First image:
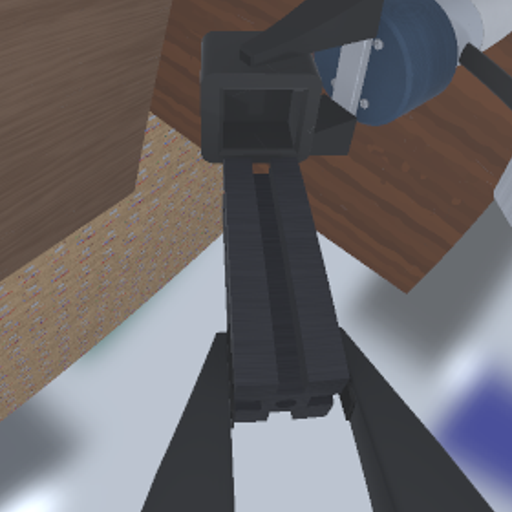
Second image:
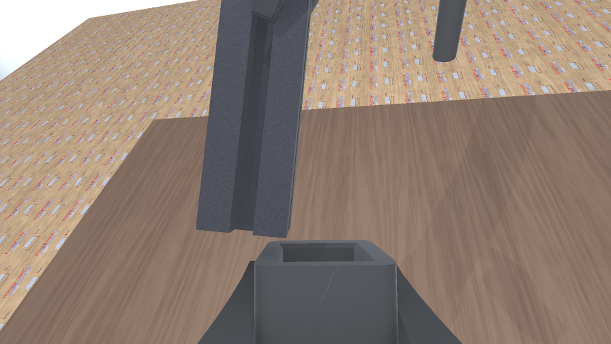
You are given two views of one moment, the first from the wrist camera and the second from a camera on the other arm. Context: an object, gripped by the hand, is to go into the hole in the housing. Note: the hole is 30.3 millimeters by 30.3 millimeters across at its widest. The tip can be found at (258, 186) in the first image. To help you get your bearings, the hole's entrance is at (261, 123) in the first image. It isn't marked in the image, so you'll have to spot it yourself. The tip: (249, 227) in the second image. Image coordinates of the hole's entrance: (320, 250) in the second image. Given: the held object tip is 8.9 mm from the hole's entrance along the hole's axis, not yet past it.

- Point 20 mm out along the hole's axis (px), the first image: (266, 158)
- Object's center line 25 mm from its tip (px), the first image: (264, 228)
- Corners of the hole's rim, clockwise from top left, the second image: (282, 244), (353, 243), (368, 259), (275, 260)
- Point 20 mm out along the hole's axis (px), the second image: (319, 197)
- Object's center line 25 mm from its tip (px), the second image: (255, 162)
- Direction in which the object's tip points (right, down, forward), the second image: [-0.09, 0.99, -0.05]
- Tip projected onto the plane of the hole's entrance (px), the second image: (249, 251)
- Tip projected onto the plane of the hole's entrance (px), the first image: (256, 171)
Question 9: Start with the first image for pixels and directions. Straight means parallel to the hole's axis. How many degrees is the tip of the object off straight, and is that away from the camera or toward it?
6°, away from the camera
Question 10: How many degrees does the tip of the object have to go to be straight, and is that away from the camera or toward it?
6°, toward the camera
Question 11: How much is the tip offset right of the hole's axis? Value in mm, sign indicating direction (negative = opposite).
-4.5
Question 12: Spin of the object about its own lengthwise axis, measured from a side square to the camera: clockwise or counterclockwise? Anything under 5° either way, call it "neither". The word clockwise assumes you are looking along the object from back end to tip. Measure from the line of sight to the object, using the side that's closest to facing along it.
Clockwise
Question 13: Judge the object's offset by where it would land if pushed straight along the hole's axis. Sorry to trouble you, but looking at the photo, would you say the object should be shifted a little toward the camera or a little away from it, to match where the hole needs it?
toward
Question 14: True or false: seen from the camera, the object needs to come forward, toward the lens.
True
